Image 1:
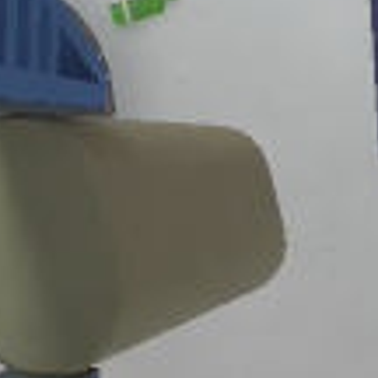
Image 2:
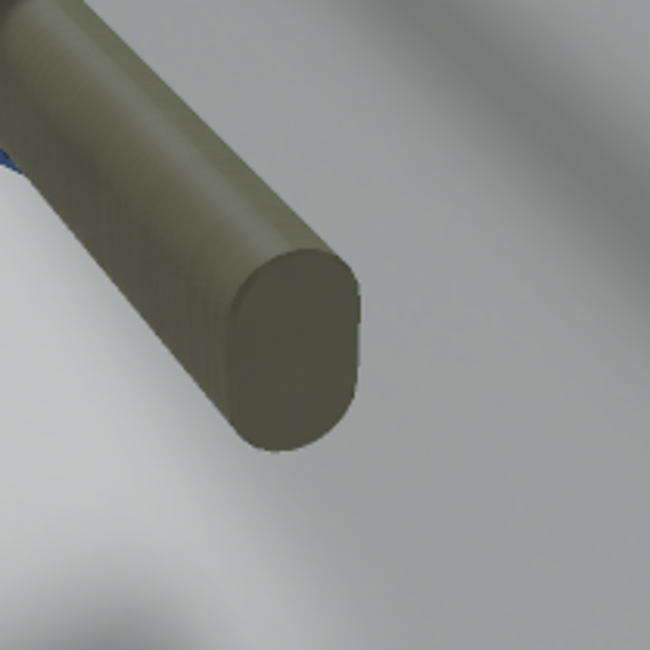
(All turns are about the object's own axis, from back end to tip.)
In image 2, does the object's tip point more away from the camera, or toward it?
toward
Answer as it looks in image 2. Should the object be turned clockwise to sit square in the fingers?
no
